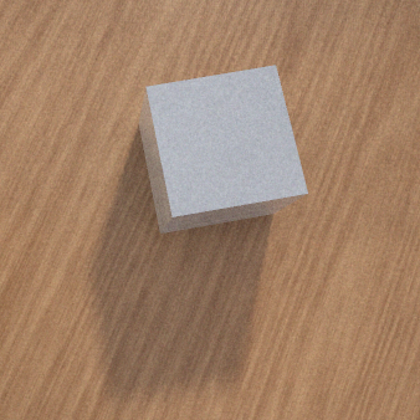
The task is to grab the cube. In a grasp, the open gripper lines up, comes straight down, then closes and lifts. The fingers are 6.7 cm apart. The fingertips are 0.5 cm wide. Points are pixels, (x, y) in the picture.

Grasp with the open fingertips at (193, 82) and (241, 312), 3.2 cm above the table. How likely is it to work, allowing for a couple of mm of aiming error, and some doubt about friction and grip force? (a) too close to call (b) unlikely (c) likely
a
